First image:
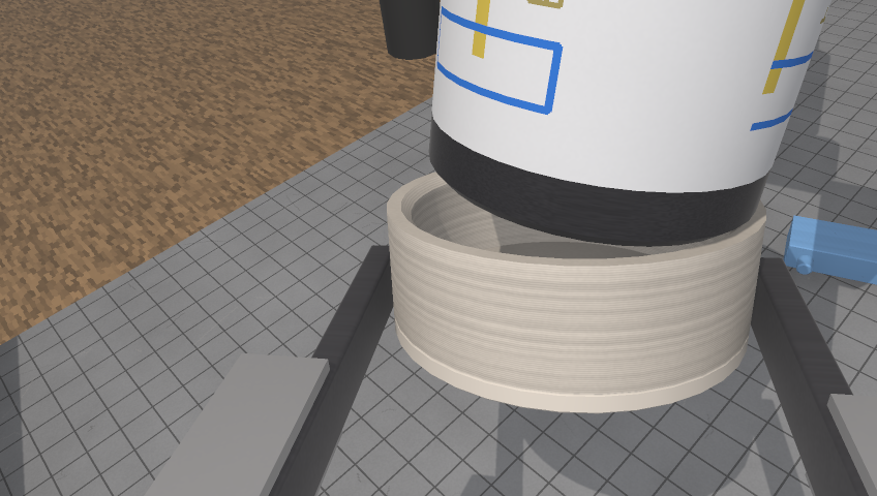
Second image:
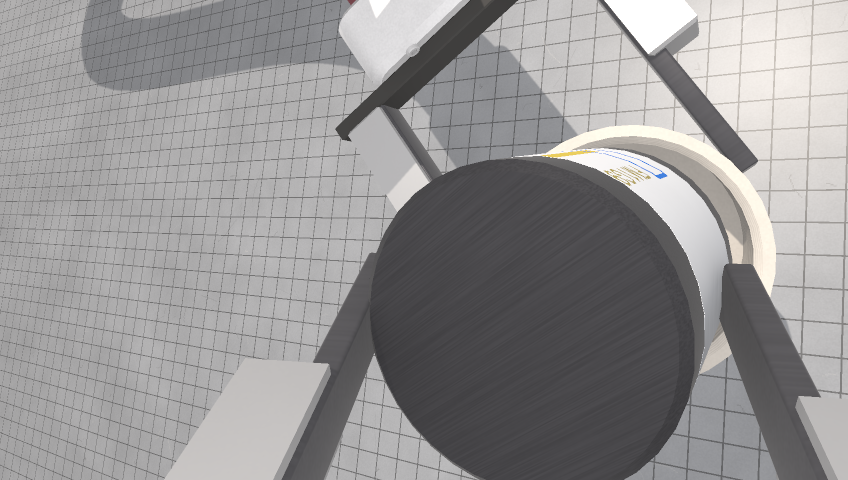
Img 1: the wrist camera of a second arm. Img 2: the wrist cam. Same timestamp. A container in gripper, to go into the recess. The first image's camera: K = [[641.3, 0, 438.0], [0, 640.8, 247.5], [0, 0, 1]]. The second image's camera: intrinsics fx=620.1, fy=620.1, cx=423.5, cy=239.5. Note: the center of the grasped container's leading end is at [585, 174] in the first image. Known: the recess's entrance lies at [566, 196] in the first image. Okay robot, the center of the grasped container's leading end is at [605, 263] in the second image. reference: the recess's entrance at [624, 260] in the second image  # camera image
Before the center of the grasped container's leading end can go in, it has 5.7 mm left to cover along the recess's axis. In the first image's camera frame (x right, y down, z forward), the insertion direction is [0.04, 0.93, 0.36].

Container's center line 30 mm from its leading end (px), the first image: [617, 19]
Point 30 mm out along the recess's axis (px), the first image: [571, 48]
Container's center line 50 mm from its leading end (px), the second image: [542, 308]
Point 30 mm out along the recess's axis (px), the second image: [619, 285]
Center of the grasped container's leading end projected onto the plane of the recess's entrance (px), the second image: [606, 259]
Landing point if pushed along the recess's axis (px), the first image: [584, 201]
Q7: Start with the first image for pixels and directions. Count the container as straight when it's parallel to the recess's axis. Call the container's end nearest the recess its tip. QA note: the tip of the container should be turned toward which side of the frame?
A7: Right
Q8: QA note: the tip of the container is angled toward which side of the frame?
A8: Left
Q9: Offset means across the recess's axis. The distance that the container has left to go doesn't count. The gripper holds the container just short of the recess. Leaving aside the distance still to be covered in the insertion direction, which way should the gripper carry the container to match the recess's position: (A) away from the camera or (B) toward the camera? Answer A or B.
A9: A
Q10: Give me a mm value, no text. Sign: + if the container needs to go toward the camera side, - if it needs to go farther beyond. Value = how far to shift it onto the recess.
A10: -3.1
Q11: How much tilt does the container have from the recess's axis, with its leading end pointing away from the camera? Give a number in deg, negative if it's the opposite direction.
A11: +6.5
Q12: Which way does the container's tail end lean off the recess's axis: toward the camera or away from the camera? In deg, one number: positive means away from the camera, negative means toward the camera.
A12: -6.5
